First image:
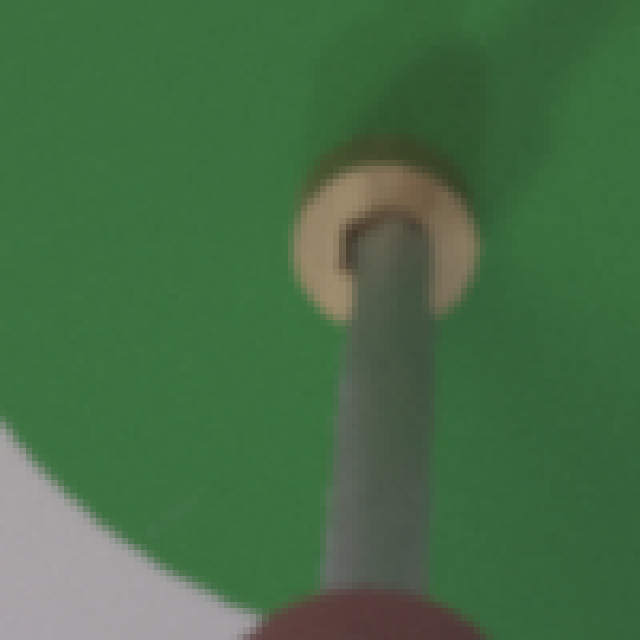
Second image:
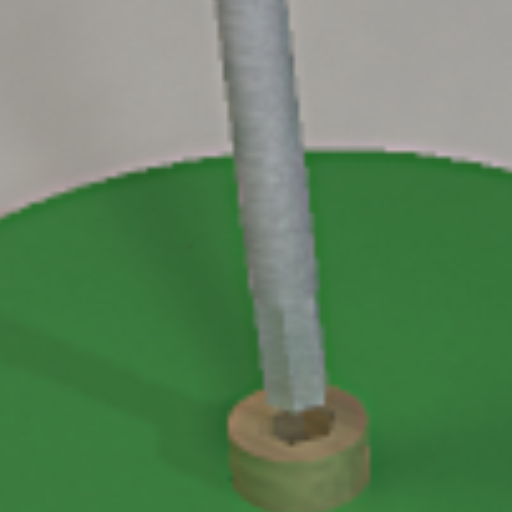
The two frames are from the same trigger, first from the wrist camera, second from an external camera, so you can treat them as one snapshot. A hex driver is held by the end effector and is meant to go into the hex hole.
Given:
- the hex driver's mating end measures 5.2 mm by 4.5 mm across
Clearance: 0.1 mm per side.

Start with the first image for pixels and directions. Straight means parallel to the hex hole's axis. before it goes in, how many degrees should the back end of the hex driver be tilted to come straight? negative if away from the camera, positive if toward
-1.7°
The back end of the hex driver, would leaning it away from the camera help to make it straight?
Yes
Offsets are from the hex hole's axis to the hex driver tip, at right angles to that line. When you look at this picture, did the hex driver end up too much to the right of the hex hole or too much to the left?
right
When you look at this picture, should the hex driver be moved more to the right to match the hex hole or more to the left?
left
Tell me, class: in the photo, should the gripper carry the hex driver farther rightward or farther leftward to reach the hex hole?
It should carry it farther leftward.
